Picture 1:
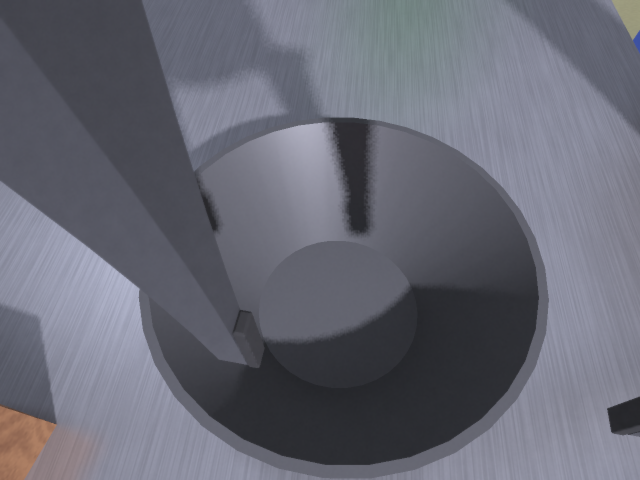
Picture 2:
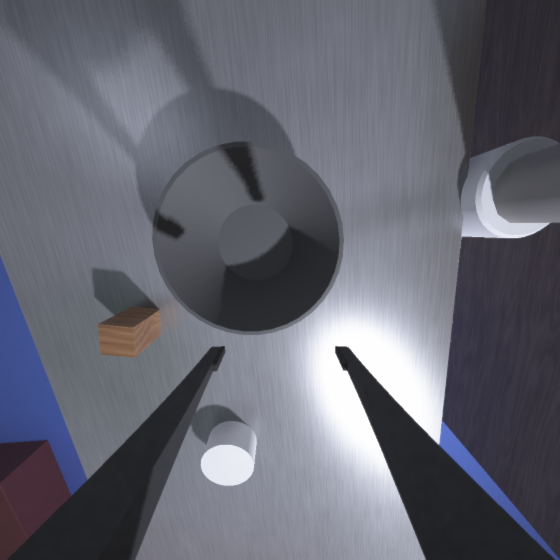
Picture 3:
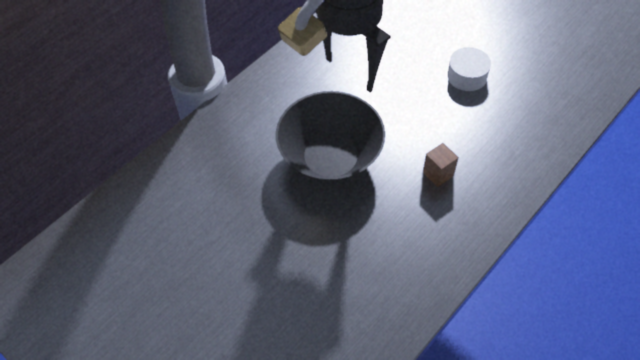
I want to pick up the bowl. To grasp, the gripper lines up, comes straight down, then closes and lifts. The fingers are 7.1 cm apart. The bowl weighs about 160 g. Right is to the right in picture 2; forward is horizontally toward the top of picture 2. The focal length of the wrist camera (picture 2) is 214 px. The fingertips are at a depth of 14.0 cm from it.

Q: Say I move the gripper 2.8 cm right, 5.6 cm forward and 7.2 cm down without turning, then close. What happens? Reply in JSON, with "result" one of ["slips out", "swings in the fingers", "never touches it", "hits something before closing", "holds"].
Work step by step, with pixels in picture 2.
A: Open fingertips: (271, 251) and (348, 250)
Their height above the table: 3.6 cm
Way in: clear.
The fingers overlap it by 2.1 cm from their tips.
Width at the pads: 1.5 cm
Once gripped, the pads press on it about 30° from head-on.
Weight: about 160 g
Center of mass: (253, 245), 7.0 cm horizontally from the middle of where it's gripped
That's more twist than the pads can resist.
Answer: {"result": "swings in the fingers"}

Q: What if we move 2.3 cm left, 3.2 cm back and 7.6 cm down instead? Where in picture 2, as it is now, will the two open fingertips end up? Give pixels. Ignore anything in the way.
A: (223, 336) and (292, 336)

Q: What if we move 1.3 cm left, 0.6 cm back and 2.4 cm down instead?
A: (216, 339) and (308, 339)

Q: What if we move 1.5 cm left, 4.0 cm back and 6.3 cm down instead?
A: (228, 350) and (301, 349)

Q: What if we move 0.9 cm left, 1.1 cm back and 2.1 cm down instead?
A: (220, 347) and (314, 347)

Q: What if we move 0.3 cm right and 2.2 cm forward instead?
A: (228, 318) and (341, 317)

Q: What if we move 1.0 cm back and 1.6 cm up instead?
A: (219, 379) and (340, 379)

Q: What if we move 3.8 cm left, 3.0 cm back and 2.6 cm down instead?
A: (188, 365) and (277, 364)

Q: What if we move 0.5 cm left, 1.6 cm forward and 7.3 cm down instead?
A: (237, 293) and (311, 293)
